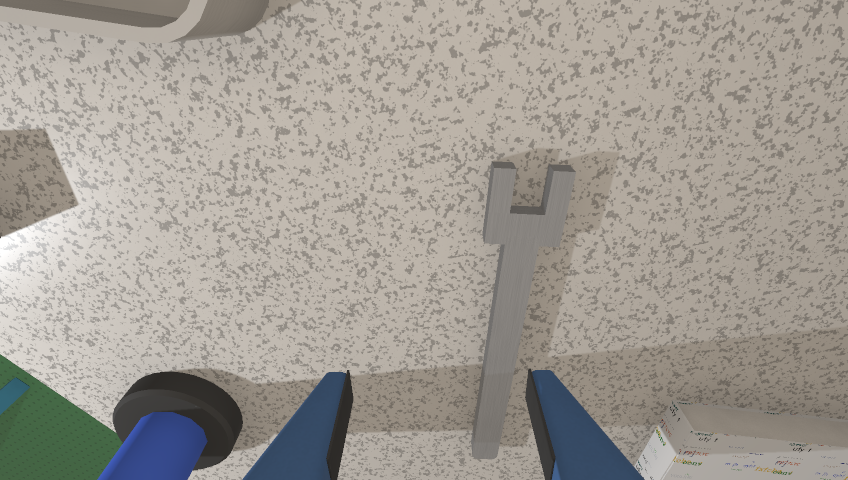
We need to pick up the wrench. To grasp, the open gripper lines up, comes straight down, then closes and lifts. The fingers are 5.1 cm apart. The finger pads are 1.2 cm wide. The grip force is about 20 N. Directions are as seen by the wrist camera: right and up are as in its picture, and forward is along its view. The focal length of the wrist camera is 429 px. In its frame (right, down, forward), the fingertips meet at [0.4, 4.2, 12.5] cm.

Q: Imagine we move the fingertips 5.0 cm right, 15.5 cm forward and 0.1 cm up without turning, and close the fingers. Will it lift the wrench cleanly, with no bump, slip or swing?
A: Yes

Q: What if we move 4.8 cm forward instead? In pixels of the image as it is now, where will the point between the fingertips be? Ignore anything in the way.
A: [434, 343]

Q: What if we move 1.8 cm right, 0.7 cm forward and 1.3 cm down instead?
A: [495, 419]

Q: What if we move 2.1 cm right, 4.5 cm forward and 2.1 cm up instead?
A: [487, 292]

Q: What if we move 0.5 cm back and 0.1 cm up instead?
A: [439, 386]

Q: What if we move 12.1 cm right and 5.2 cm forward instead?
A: [728, 341]

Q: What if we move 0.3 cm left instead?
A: [429, 383]

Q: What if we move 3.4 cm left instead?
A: [321, 382]

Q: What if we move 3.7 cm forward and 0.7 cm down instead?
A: [435, 368]
